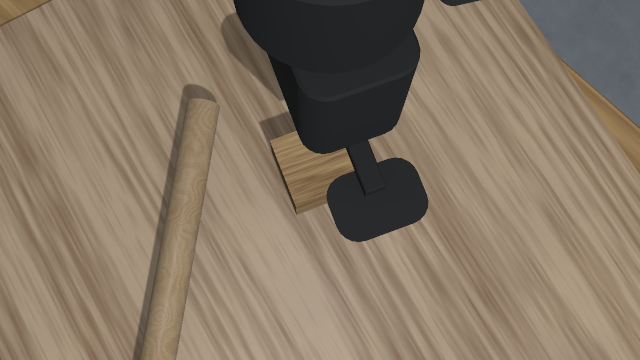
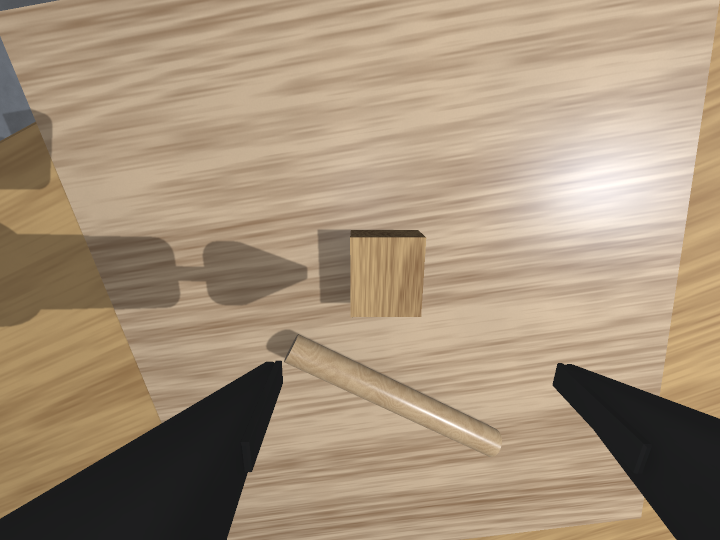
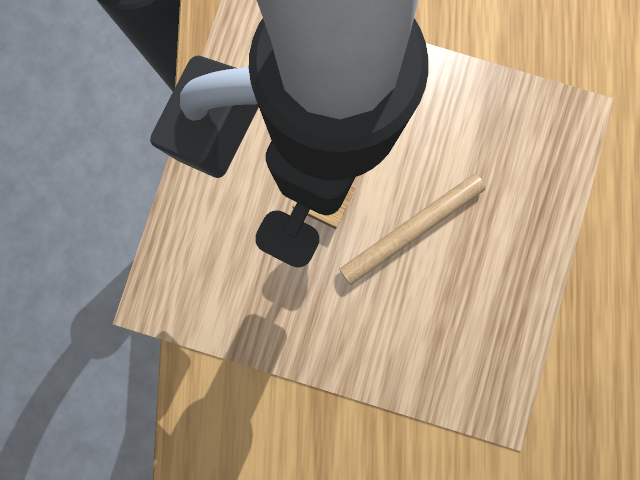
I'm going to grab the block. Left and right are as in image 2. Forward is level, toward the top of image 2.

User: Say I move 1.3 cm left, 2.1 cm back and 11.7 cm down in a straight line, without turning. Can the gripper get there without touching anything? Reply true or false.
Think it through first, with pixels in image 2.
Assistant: Path of the gripper's tip: (419, 372) to (364, 294)
Height above the table: 10.5 cm to -1.2 cm
After 10.8 cm, a finger hits the table at (300, 292).
Answer: false
